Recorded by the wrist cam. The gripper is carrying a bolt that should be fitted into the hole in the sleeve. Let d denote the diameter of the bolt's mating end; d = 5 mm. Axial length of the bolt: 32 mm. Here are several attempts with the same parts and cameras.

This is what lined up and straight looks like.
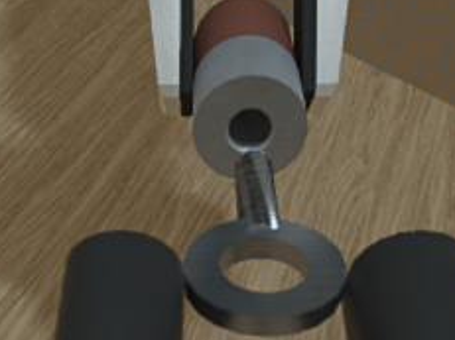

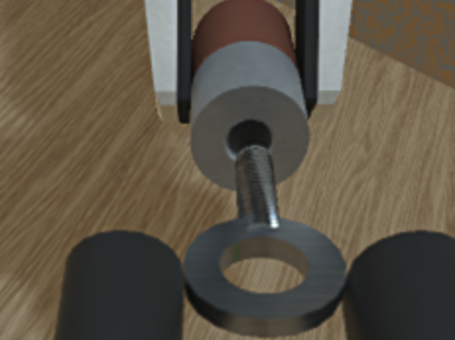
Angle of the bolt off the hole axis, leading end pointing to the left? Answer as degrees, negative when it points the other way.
0

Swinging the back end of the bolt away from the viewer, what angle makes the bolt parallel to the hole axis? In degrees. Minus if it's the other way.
0

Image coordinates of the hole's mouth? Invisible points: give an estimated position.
[249, 141]

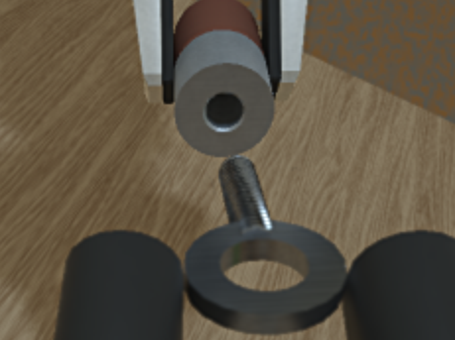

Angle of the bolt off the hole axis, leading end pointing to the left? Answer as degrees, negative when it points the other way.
4

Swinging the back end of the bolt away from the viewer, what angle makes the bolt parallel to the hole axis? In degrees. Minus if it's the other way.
1

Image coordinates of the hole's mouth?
[224, 112]

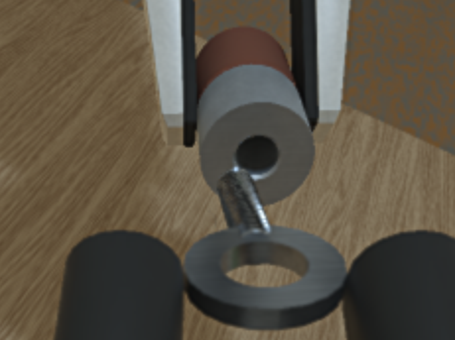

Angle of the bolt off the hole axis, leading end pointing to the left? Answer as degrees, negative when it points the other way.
4

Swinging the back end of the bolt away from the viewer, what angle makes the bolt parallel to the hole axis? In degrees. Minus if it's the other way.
3

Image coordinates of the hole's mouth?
[257, 157]

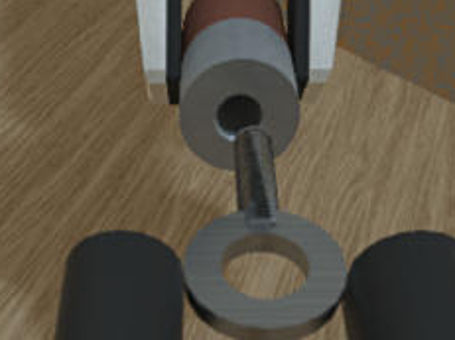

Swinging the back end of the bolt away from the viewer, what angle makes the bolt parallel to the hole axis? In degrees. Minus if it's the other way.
-9

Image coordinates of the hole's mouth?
[239, 117]

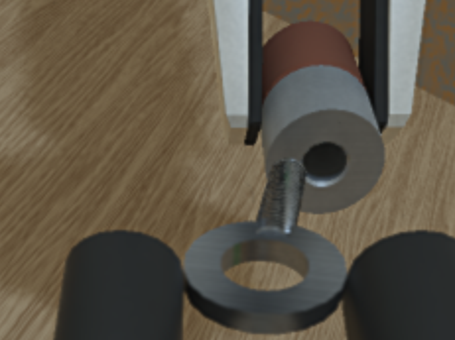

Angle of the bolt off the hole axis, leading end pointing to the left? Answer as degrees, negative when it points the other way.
-10

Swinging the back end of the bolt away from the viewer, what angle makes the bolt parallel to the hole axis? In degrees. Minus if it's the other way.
6

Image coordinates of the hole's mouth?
[324, 164]

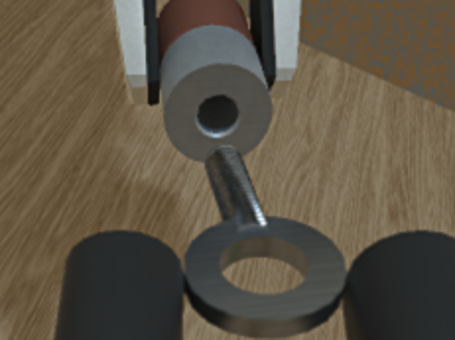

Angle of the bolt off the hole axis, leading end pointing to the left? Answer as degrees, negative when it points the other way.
5

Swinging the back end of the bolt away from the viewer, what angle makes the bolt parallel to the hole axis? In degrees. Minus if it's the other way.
-2

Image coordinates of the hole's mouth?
[218, 116]
